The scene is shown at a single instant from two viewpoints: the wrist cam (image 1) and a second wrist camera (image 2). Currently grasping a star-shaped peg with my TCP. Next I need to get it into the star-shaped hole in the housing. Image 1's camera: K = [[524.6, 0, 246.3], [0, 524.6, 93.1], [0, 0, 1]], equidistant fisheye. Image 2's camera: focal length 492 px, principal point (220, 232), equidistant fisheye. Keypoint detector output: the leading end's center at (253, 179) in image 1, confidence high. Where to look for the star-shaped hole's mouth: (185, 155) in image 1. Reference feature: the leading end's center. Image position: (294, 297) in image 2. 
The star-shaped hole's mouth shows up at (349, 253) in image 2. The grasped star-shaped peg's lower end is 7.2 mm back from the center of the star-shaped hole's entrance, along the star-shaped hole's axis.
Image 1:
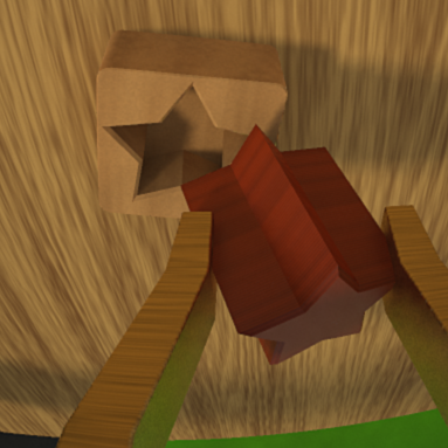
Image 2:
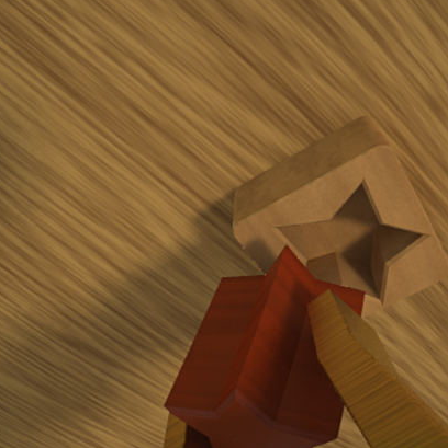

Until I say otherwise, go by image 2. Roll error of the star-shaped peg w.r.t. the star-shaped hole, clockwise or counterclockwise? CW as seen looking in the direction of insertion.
counterclockwise
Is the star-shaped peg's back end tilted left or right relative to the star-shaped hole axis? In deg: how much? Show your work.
Leading end at (294, 297)
30 mm back along its center line: (265, 389)
If it were straight, that would be at (300, 383)
The difference has a component of 36.8 px left
At about 4.31 px/mm, that's 36.8 / 4.31 = 8.5 mm
Its back end leans asin(8.5 / 30) = 16° that way, so its leading end points right
Final answer: left, 16°
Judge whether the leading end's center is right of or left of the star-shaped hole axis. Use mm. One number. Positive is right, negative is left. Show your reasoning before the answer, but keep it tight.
Leading end at (294, 297), star-shaped hole at (349, 253)
Gap along the axis ≈ 7.2 mm
Pushed straight in, it lands at (292, 280)
Its miss has a component of 60.5 px left
Scale that way ≈ 3.57 px/mm
Offset = 60.5 / 3.57 = 16.9 mm
Final answer: -16.9
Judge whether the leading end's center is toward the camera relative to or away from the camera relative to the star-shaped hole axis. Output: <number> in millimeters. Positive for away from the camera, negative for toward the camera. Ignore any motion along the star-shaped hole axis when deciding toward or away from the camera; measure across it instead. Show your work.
Image 2: leading end at (294, 297), star-shaped hole at (349, 253)
Image 1: leading end at (253, 179), star-shaped hole at (185, 155)
Let g be the gap along the axis, d the offset away from image 2's camera, and s the offset to the right in image 2
s ≈ -16.9 mm
In image 2 it looks 7.8 mm out along the axis: 0.61 g + 0.79 d + 0.08 s = 7.8
In image 1 it looks 5.5 mm out along the axis: 0.64 g - 0.7 d - 0.31 s = 5.5
Solving: g = 7.1 mm, d = 6.1 mm
Final answer: 6.1
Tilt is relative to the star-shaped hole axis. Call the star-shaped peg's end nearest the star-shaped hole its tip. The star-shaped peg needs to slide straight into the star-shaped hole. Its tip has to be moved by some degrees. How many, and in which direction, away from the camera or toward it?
4 degrees, away from the camera.
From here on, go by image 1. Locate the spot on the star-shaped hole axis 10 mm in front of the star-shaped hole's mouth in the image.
(184, 181)
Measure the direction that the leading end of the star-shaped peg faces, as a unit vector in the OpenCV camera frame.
[-0.34, -0.58, 0.74]
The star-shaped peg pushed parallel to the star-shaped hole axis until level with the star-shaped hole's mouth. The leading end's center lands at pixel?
(251, 161)
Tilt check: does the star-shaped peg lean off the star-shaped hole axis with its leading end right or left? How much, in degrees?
left, 16°
